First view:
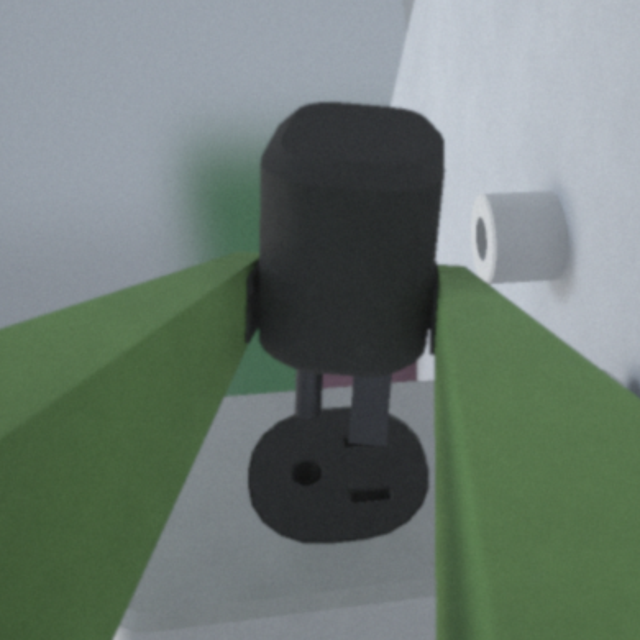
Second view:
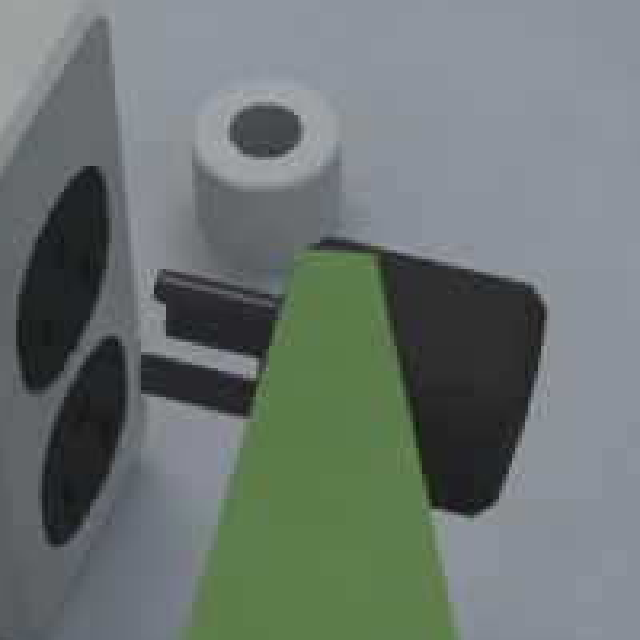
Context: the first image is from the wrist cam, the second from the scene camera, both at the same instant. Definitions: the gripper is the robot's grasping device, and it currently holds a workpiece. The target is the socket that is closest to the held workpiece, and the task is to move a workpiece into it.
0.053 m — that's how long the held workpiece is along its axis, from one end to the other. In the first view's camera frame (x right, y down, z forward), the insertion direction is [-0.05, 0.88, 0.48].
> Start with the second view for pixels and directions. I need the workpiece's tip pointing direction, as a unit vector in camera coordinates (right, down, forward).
[-0.96, -0.25, 0.12]
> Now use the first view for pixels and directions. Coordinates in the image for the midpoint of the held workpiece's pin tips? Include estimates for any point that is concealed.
[341, 415]
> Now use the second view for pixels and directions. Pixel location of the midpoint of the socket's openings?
[64, 281]
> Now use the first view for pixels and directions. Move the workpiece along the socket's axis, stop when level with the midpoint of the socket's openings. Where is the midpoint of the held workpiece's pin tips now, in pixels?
[340, 473]
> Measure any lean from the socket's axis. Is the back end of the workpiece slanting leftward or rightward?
It slants rightward.
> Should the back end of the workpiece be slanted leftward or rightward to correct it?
It should be slanted leftward.
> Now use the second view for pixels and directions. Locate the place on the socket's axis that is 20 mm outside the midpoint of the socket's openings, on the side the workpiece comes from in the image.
[193, 321]
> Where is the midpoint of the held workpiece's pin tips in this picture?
[155, 316]
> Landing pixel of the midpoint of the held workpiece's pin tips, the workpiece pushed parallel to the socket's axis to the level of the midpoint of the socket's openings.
[61, 287]
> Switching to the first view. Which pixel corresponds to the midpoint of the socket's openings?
[339, 468]
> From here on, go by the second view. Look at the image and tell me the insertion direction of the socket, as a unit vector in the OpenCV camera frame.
[-0.93, -0.31, 0.22]
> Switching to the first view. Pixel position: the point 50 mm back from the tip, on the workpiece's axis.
[357, 151]
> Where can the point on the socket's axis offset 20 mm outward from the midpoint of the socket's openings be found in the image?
[339, 388]
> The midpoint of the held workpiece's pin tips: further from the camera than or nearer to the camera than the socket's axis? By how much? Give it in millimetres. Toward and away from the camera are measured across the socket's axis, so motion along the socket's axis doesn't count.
nearer, 1.0 mm
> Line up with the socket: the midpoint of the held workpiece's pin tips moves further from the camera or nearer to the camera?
further
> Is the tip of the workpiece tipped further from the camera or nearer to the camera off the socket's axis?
nearer
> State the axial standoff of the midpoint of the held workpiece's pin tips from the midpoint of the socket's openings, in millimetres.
14.5 mm
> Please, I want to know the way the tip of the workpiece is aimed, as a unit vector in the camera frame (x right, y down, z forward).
[-0.08, 0.93, 0.37]
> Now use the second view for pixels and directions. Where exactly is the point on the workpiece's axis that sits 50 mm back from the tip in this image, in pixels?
[497, 400]
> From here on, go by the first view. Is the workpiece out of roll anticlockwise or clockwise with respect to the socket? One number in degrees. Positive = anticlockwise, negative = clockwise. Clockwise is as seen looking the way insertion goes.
-12
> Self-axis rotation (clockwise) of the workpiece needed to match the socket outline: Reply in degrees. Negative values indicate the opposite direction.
-12
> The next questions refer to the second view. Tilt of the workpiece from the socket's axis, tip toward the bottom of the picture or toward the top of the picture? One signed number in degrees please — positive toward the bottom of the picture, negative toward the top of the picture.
3
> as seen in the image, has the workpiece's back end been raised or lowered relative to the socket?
it's been raised.
